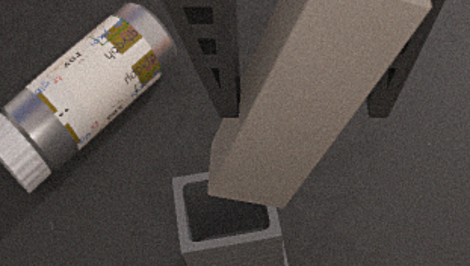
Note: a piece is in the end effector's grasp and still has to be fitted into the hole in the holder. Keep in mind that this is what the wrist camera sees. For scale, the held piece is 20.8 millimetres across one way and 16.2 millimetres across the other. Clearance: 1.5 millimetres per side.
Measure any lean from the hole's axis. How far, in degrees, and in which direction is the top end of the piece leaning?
21° to the right
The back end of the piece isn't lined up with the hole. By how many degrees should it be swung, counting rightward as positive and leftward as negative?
-21°
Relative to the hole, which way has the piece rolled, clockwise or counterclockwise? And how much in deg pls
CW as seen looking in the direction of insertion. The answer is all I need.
12° clockwise
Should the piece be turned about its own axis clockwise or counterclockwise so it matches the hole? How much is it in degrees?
12° counterclockwise
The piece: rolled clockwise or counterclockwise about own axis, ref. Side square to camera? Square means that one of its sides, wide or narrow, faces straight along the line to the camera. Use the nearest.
counterclockwise
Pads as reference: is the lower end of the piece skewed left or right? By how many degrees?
21° left
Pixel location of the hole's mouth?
(225, 206)
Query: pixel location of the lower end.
(246, 176)
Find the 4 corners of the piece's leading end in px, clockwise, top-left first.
(213, 146), (281, 159), (280, 206), (209, 193)
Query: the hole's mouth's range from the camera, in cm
18.6 cm
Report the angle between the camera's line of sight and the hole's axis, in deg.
25
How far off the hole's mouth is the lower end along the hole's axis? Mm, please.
18.9 mm
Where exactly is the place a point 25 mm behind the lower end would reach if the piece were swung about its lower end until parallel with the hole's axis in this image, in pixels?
(238, 126)
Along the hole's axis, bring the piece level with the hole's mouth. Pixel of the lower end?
(252, 205)
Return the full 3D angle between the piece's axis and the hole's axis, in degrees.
21
